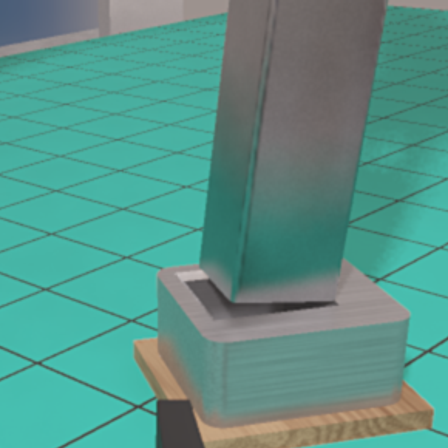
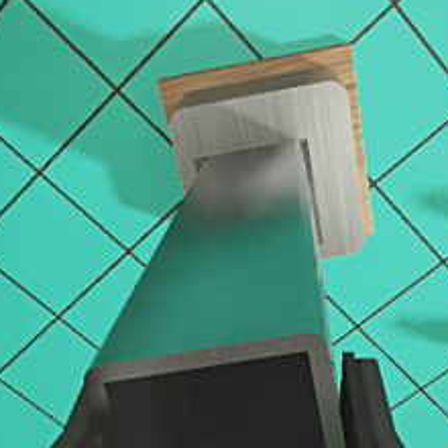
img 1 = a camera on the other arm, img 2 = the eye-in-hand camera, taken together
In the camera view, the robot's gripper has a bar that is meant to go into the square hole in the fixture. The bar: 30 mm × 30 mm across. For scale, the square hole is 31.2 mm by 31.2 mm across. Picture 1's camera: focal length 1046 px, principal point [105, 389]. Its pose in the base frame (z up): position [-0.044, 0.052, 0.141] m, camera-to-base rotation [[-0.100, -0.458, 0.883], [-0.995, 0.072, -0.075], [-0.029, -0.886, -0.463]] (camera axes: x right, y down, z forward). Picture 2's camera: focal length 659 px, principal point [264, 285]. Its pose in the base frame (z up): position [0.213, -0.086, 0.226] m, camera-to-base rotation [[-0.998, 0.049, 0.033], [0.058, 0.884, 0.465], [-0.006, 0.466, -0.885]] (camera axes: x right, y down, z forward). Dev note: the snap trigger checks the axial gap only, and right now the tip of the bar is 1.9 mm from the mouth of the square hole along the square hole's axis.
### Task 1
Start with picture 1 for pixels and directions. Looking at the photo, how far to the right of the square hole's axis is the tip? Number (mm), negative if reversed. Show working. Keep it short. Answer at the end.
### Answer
Tip at [265, 281], square hole at [254, 288]
Gap along the axis ≈ 1.9 mm
Pushed straight in, it lands at [264, 288]
Its miss has a component of 10.7 px to the right
Scale that way ≈ 3.66 px/mm
Offset = 10.7 / 3.66 = 2.9 mm
Answer: 2.9
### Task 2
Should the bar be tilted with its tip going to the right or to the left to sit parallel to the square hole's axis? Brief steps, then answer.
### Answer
Tip at [265, 281]
50 mm back along its center line: [292, 96]
If it were straight, that would be at [273, 97]
The difference has a component of 18.7 px to the right
At about 4.0 px/mm, that's 18.7 / 4.0 = 4.7 mm
Its back end leans asin(4.7 / 50) = 5° that way, so its tip points to the left
Answer: right
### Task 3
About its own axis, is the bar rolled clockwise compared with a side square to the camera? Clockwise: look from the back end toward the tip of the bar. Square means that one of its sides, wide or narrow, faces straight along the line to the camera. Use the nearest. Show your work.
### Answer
Across its tip, its midline runs from [213, 282] to [315, 281]
Square to the camera, that would run from [210, 275] to [320, 289]
So it's rolled about 24° anticlockwise
Answer: no
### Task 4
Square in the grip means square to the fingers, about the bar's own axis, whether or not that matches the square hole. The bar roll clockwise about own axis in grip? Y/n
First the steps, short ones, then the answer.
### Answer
Across its tip, its midline runs from [213, 282] to [315, 281]
Square in the fingers, that would run from [211, 279] to [318, 284]
So it's rolled about 10° anticlockwise
Answer: no
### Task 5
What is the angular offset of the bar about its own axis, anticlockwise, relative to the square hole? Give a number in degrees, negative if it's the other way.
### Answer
1
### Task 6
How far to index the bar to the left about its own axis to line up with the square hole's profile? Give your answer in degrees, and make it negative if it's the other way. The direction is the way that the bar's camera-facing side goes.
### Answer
1
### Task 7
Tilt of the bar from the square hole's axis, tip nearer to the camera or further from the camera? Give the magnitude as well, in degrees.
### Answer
2° nearer
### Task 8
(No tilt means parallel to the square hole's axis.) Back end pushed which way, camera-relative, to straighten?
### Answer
Toward the camera.
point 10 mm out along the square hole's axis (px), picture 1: [255, 254]
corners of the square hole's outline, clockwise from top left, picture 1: [183, 274], [286, 263], [329, 303], [217, 316]
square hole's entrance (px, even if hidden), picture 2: [260, 202]
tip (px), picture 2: [261, 196]
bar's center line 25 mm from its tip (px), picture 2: [258, 218]
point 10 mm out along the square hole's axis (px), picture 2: [260, 214]
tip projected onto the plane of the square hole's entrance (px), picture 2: [261, 193]
